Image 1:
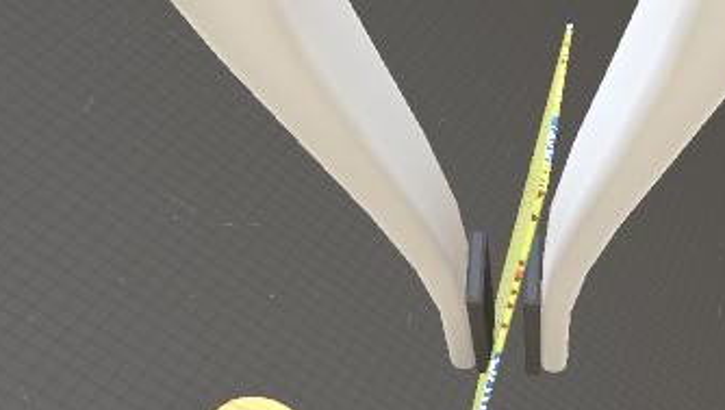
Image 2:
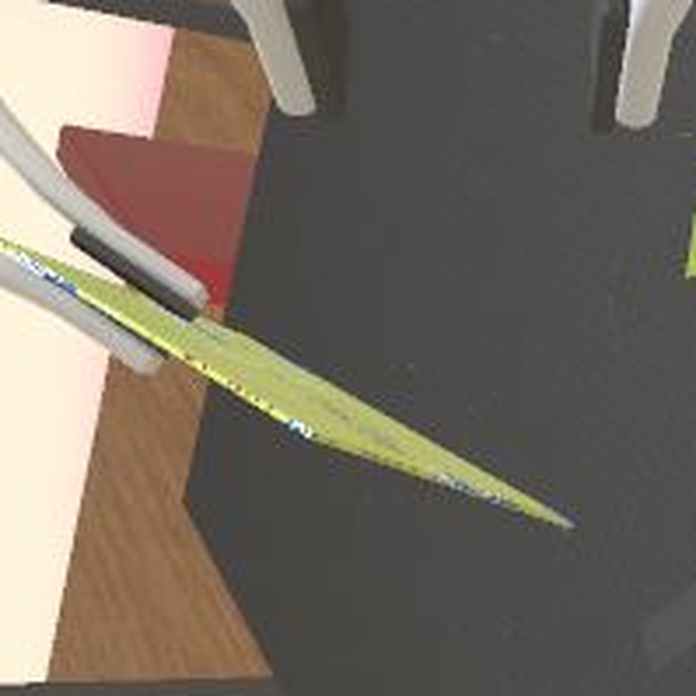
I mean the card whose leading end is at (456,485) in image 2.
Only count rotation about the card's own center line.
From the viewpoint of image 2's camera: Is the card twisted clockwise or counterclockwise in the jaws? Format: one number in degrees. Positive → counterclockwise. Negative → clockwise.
14
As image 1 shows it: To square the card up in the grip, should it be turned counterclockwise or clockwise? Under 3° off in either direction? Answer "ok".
counterclockwise
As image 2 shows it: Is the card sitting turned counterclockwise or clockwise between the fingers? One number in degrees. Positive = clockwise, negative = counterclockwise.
-14
